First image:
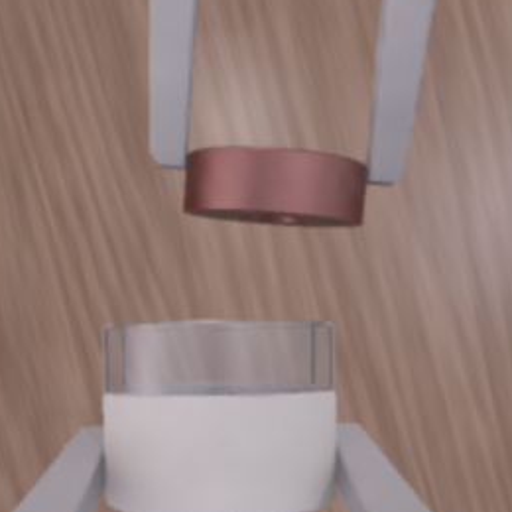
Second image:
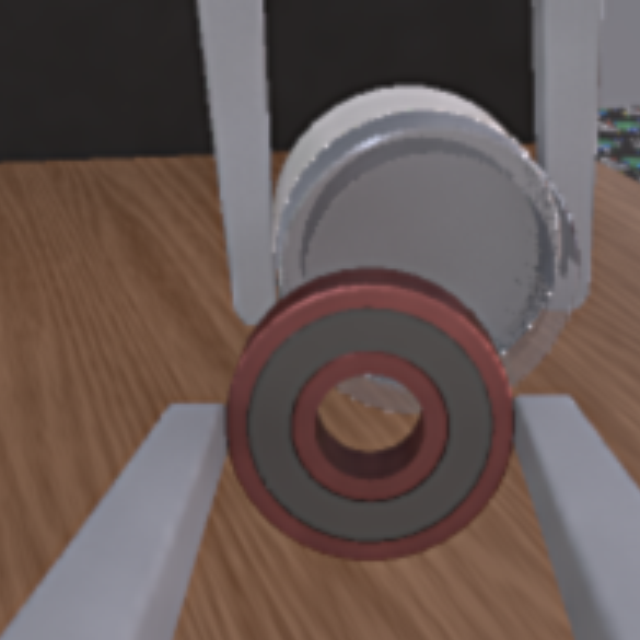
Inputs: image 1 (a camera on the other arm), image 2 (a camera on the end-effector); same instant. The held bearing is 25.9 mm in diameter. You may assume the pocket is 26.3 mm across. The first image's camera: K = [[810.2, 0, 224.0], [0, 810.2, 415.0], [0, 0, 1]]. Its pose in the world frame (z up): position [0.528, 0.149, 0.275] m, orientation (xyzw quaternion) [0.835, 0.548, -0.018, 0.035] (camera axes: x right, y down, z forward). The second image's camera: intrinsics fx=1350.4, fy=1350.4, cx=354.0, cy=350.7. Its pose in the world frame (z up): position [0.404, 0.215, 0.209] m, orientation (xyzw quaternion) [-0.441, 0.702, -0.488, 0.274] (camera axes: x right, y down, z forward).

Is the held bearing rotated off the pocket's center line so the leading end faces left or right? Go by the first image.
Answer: Left

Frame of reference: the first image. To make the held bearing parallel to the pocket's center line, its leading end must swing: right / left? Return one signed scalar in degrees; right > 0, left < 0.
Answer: 5

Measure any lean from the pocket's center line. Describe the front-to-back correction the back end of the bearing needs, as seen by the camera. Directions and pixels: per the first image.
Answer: Leaning away from the camera

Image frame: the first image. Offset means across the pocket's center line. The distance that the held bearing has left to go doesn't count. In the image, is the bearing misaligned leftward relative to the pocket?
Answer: No

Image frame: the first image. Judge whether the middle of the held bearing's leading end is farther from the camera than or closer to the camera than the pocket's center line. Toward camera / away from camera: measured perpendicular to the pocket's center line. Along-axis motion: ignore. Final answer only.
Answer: Farther

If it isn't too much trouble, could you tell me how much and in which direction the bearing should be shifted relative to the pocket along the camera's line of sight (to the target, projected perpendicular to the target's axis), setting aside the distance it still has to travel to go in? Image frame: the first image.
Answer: 7 mm toward the camera
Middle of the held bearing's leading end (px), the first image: (272, 218)
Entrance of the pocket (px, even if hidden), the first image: (218, 325)
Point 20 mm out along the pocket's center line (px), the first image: (216, 176)
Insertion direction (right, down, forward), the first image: [0.01, 1.00, 0.07]
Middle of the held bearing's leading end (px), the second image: (369, 401)
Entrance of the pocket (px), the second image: (430, 277)
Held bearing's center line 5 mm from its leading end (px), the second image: (369, 417)
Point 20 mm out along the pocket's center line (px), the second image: (460, 344)
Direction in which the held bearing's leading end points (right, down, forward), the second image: [0.01, -0.26, 0.97]
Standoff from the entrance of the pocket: 16 mm
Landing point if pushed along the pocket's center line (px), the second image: (356, 344)
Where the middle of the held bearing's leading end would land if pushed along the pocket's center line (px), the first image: (273, 326)

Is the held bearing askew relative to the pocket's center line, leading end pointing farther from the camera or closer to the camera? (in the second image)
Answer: Farther

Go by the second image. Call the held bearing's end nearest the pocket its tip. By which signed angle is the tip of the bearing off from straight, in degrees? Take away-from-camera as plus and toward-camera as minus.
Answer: +7°
